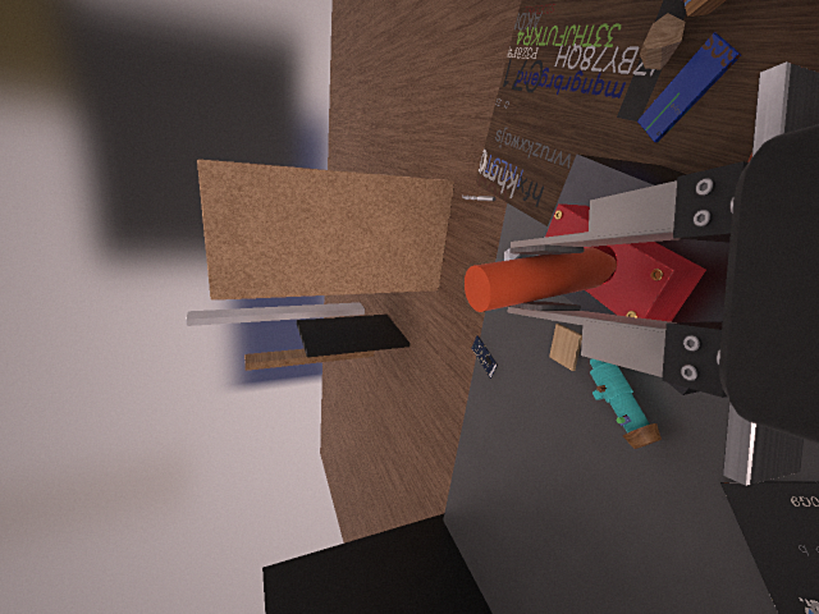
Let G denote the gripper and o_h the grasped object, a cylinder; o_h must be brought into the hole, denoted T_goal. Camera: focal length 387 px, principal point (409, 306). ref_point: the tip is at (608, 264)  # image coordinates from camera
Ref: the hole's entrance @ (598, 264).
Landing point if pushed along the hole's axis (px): (626, 264)
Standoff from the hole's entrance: 13.8 mm
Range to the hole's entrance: 25.2 cm
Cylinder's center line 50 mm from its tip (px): (533, 278)
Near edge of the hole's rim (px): (615, 263)
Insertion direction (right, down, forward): [0.92, -0.05, 0.39]
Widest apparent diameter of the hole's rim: 39 px
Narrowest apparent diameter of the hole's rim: 32 px

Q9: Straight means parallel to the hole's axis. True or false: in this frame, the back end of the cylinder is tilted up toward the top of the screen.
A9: False

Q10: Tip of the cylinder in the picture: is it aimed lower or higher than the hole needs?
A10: higher

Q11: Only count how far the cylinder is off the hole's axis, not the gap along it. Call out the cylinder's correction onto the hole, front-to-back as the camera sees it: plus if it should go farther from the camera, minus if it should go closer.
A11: +18.0 mm

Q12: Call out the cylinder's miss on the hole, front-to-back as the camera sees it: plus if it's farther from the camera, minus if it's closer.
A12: -18.0 mm
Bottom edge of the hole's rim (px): (598, 283)
